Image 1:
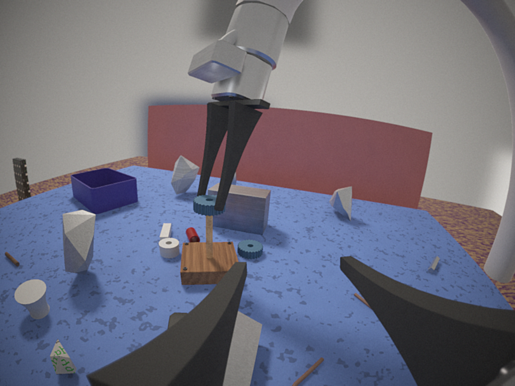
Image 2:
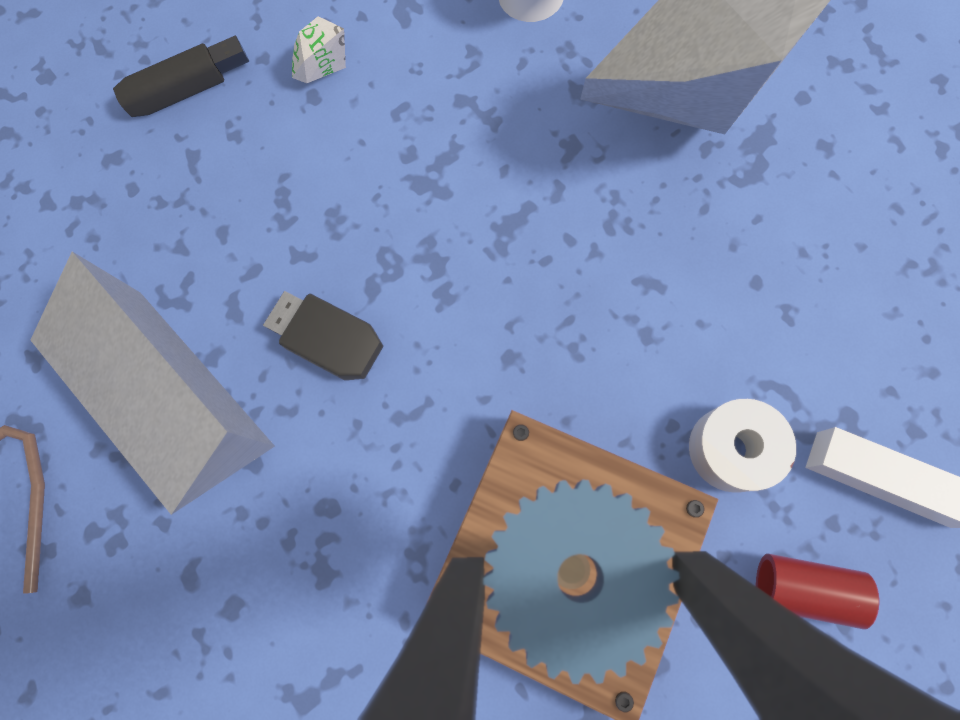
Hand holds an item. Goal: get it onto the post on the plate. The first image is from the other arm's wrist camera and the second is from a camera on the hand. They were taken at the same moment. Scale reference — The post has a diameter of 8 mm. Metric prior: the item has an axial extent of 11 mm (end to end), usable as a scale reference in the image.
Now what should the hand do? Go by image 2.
It's lined up and straight, so guide it straight on.
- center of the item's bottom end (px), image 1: (209, 209)
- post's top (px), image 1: (209, 215)
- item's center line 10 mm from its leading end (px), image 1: (209, 201)
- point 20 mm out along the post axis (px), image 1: (209, 198)
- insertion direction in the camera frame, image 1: [-0.08, 0.95, 0.29]
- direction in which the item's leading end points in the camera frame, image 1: [-0.08, 0.95, 0.29]
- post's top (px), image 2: (571, 569)
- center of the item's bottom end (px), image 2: (575, 573)
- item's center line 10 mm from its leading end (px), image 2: (579, 577)
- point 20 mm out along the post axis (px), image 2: (581, 578)
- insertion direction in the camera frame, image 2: [0.05, 0.24, 0.97]
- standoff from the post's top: 0.7 cm
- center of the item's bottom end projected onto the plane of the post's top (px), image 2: (572, 570)
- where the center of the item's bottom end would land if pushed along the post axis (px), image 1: (209, 215)
